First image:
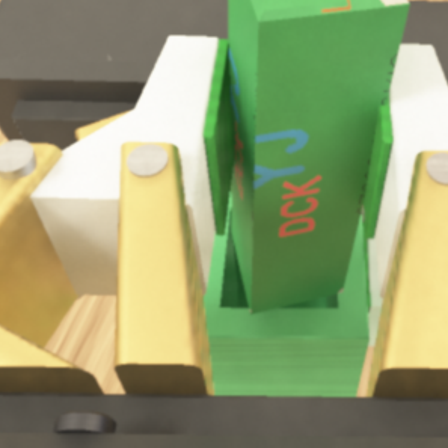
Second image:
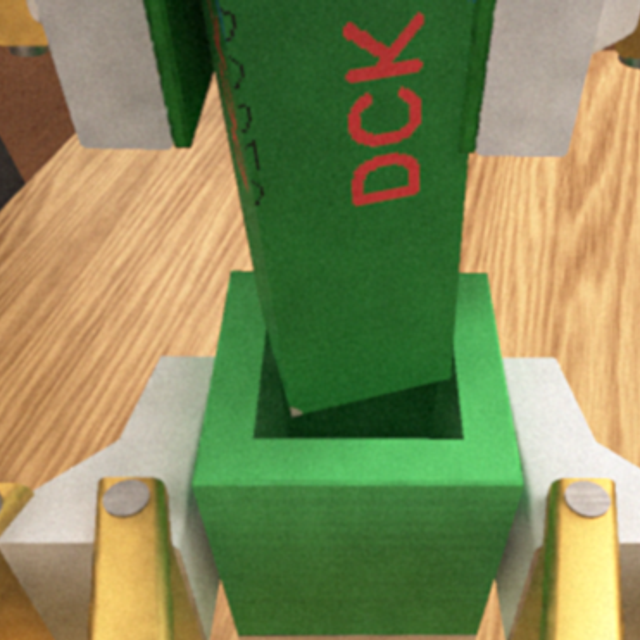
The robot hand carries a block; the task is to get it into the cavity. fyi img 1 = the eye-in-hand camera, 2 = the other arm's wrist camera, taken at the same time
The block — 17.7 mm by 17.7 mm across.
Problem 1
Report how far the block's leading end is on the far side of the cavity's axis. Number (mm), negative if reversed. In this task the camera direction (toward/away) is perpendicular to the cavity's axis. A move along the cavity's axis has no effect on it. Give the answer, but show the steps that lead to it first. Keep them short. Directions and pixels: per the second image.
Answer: The second image: tip at [351, 346], cavity at [359, 362]
The first image: tip at [285, 263], cavity at [281, 255]
Let g be the gap along the axis, d the offset away from the second image's camera, and s the offset to the right in the second image
s ≈ -0.9 mm
In the second image it looks 1.9 mm out along the axis: 0.69 g + 0.72 d + 0.01 s = 1.9
In the first image it looks -1.6 mm out along the axis: 0.5 g - 0.86 d + 0.02 s = -1.6
Solving: g = 0.5 mm, d = 2.1 mm
=> 2.1
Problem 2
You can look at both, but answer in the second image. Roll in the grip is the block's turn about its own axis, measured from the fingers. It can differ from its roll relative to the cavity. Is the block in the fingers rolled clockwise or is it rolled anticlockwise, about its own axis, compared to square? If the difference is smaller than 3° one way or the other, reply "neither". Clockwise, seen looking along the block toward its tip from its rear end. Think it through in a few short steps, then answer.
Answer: Across its tip, its midline runs from [283, 361] to [417, 331]
Square in the fingers, that would run from [281, 347] to [420, 345]
So it's rolled about 17° anticlockwise
=> anticlockwise
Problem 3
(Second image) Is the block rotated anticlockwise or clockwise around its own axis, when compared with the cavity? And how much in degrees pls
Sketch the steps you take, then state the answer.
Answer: Across its tip, its midline runs from [283, 361] to [417, 331]
Matched to the cavity, that would run from [281, 347] to [420, 344]
So it's rolled about 16° anticlockwise
=> anticlockwise, 16°
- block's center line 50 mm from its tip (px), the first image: [303, 80]
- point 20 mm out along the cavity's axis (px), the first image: [281, 196]
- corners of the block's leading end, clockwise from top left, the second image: [269, 315], [396, 287], [440, 379], [298, 413]
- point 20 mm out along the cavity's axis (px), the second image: [359, 213]
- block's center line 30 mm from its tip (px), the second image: [333, 93]
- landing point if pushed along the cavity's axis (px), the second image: [351, 349]
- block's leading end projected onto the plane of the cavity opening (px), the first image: [285, 265]
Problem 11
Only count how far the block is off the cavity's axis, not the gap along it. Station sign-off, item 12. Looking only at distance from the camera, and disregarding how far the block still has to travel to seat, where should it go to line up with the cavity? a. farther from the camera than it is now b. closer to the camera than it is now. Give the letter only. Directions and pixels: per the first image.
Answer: a
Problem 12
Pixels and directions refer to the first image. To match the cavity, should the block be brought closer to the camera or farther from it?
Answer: Farther
